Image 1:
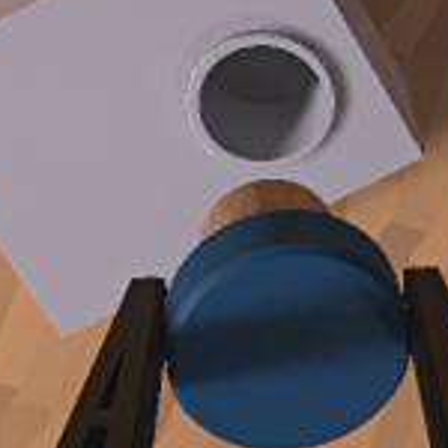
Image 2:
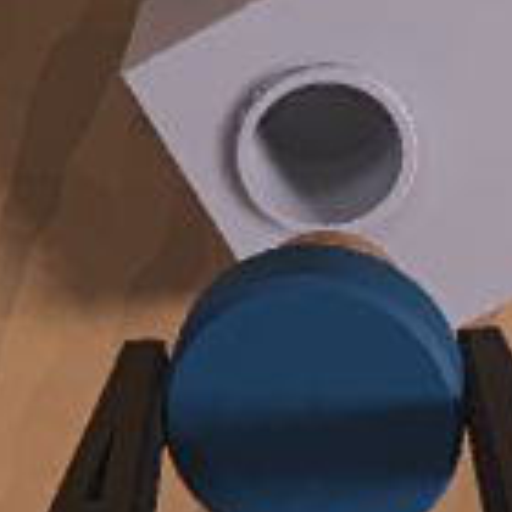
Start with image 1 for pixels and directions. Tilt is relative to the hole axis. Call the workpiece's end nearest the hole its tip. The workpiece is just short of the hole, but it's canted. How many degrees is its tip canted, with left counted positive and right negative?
+6°
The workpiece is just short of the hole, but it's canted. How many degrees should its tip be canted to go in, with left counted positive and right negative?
-6°
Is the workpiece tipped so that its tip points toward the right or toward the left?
Its tip points toward the left.
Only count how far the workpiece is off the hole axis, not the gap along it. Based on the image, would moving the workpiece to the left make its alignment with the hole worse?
No
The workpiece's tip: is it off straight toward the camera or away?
Toward, by 3°.
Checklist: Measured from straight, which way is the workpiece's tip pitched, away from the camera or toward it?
The tip is pitched 3° toward the camera.
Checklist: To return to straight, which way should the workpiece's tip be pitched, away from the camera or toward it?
The tip should be pitched 3° away from the camera.
